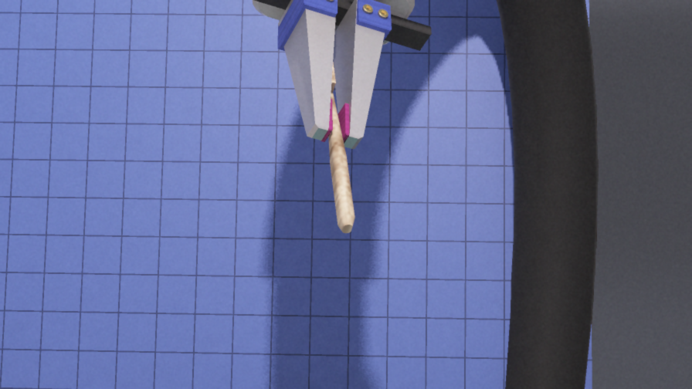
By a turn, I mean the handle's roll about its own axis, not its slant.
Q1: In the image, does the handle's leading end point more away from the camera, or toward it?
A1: toward

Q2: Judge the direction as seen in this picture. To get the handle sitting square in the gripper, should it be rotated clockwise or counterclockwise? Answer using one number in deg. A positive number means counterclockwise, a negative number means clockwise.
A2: -12.0
